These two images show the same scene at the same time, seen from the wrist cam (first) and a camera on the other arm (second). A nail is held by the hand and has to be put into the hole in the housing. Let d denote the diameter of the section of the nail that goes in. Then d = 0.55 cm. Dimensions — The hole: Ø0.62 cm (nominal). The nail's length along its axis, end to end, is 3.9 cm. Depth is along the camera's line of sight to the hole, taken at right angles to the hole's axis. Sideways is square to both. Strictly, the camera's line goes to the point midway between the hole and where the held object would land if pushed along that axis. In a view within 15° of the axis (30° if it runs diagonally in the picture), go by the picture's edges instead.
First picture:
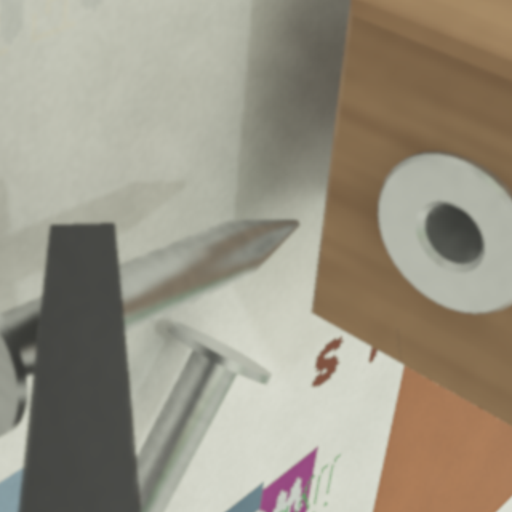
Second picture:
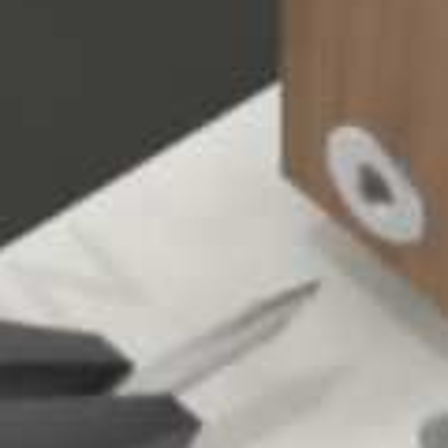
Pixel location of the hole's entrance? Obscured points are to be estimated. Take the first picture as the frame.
[449, 237]
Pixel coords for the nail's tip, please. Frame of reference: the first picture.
[296, 223]
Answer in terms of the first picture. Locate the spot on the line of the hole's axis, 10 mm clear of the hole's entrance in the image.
[387, 285]
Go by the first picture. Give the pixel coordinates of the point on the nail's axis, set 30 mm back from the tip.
[54, 327]
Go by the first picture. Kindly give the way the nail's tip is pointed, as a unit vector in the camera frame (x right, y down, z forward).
[0.74, -0.25, 0.62]
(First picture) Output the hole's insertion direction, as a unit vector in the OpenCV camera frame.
[0.69, -0.39, 0.60]
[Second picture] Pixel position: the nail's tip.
[320, 282]
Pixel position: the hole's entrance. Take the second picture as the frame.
[372, 187]
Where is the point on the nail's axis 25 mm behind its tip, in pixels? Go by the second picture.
[149, 388]
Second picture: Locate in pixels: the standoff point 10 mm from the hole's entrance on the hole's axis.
[310, 232]
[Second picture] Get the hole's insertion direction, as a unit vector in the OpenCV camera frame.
[0.75, -0.55, 0.37]
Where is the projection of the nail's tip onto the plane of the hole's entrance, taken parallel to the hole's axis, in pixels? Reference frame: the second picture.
[369, 247]
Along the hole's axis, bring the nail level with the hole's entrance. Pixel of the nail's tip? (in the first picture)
[347, 188]
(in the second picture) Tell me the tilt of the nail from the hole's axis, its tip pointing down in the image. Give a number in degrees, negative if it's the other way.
4
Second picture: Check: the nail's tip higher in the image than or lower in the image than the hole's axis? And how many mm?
Lower, 5.6 mm
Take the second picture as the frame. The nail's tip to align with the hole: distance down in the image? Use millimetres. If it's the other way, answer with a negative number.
-5.6
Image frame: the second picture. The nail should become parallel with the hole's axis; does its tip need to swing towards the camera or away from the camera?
Away
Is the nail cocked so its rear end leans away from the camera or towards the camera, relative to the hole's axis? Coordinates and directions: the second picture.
Away
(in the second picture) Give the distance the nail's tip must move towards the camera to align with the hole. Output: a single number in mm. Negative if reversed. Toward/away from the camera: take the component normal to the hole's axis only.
10.0
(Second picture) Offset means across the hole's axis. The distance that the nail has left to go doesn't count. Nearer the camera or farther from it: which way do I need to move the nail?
Nearer the camera.
